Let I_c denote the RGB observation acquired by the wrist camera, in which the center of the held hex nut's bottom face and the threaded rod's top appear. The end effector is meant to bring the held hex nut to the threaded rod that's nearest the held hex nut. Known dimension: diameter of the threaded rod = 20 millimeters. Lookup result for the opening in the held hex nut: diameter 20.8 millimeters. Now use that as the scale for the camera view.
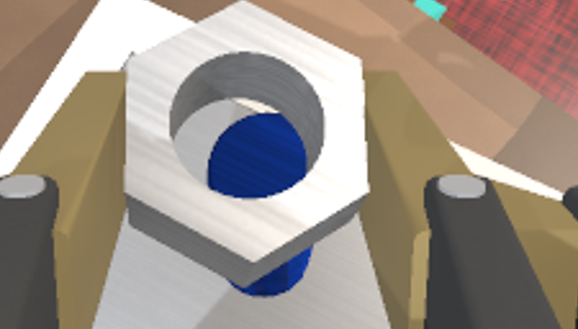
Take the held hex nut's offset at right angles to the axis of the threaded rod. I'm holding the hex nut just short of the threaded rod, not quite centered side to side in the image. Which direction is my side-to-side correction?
Rightward.

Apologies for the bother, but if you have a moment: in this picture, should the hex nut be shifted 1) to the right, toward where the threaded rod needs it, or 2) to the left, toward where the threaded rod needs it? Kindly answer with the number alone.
1

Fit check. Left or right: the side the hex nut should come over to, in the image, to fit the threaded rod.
Right

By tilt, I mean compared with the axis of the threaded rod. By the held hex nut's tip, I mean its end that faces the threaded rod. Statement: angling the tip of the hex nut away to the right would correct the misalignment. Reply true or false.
true

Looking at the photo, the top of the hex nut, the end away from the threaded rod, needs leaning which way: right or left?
left

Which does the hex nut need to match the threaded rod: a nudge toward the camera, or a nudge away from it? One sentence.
It needs a nudge away from the camera.
